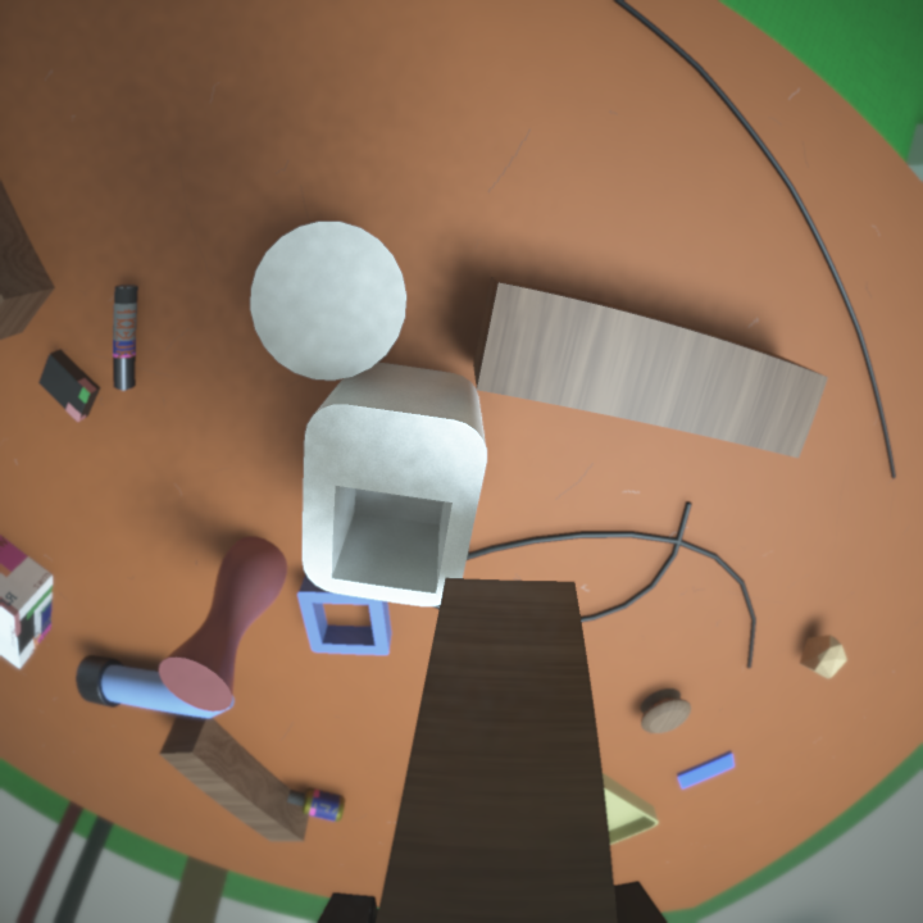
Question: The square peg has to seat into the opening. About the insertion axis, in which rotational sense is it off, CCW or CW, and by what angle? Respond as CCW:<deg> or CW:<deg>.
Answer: CCW:10.1
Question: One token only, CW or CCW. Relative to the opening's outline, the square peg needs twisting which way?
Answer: CW
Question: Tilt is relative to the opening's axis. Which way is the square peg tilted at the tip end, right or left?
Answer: Right
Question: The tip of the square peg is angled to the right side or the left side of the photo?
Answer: It is angled to the right side.
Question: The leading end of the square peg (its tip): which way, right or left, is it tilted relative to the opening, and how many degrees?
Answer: Right, 5.8°
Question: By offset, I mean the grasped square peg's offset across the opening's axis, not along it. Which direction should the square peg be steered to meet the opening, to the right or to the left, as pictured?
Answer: It should be steered to the left.
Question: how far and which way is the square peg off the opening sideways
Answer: 36 mm right
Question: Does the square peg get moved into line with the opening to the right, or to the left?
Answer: left
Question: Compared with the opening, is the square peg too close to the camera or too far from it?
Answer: Too far
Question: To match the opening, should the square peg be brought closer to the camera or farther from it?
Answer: Closer
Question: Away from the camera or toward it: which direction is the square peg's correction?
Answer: Toward the camera.
